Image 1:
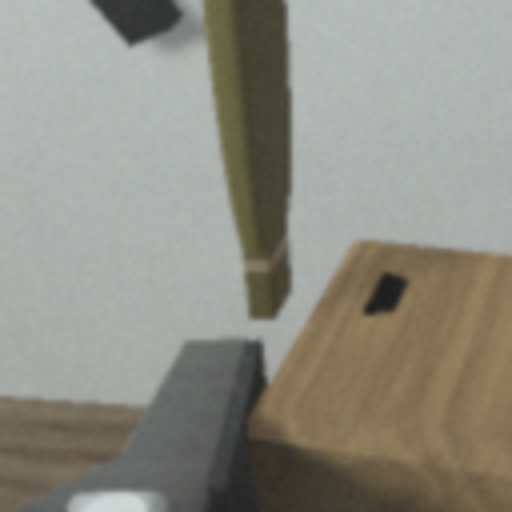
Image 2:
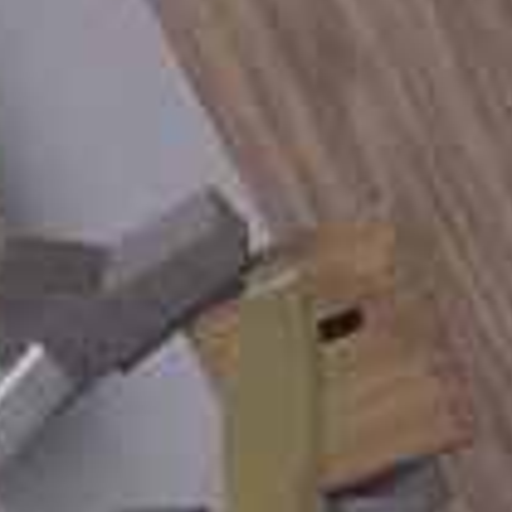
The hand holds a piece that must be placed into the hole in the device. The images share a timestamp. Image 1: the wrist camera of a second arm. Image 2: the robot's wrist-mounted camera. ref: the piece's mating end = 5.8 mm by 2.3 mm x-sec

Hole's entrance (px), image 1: x=387, y=294
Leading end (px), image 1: x=272, y=302
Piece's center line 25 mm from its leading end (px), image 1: x=250, y=46
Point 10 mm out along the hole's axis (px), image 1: x=375, y=200
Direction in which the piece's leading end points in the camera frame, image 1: [-0.01, 0.87, 0.50]
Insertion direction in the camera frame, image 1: [0.06, 0.86, 0.50]
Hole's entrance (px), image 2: x=338, y=326
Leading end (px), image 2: x=273, y=272
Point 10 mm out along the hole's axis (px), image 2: x=337, y=363
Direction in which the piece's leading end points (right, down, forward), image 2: [-0.03, -0.38, 0.93]
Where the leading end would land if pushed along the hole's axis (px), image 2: x=273, y=269
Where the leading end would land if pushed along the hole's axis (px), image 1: x=273, y=310
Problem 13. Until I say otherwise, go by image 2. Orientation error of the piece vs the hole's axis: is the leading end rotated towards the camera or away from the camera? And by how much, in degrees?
Towards, 3 deg
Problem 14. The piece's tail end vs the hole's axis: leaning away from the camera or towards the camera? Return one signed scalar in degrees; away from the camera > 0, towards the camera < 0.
3
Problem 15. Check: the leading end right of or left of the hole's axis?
Left
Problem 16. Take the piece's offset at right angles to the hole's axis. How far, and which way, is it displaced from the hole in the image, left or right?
7.7 mm left
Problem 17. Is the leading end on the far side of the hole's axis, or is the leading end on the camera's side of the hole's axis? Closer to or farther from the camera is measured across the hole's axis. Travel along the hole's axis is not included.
Camera's side
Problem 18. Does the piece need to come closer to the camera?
No.
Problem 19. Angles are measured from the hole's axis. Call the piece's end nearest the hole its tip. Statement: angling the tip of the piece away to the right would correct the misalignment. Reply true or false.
true
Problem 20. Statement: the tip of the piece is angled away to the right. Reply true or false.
false
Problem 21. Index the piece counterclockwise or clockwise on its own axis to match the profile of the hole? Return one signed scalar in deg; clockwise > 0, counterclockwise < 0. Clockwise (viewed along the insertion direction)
3
